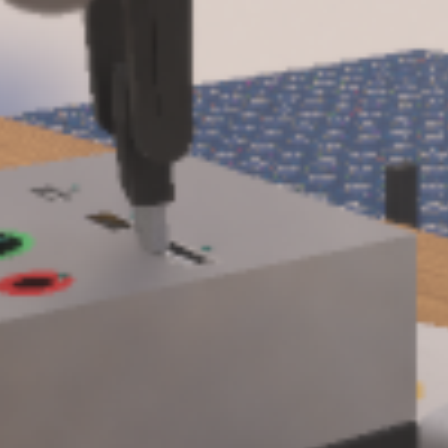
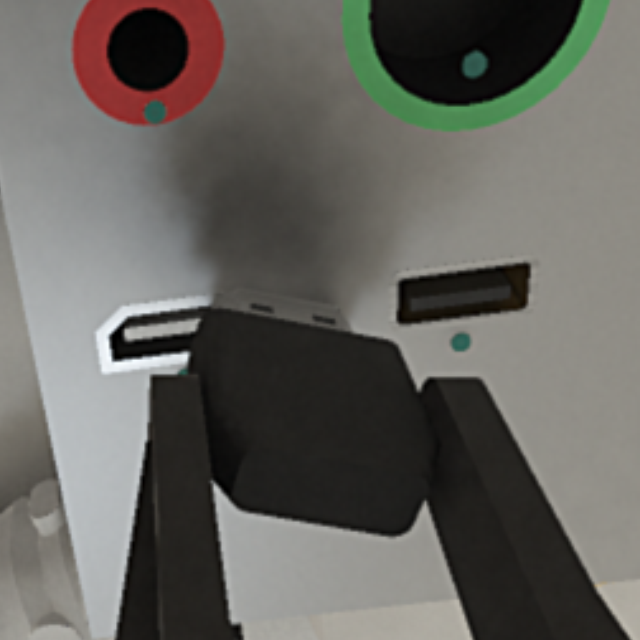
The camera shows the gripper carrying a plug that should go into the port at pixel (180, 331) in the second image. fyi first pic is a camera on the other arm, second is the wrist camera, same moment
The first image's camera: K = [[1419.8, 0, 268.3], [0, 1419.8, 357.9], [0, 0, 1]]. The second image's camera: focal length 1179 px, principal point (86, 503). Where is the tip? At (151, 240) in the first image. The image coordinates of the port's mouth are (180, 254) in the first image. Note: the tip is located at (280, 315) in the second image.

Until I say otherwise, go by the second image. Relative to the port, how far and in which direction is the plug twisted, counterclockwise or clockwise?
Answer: It's twisted 20° clockwise.
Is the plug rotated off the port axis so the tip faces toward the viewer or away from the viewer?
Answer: away
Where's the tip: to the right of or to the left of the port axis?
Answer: right
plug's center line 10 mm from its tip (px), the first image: (146, 187)
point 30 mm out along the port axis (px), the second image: (204, 515)
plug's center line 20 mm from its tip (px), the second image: (309, 419)
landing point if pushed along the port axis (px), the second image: (280, 314)
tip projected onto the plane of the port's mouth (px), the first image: (151, 242)
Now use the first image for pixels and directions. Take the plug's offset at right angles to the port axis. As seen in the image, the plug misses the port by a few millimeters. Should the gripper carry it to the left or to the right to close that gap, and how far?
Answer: To the right, 5.0 mm
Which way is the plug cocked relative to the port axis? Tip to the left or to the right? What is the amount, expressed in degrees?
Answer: 2° right
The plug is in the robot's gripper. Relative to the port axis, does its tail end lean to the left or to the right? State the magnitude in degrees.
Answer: 2° left
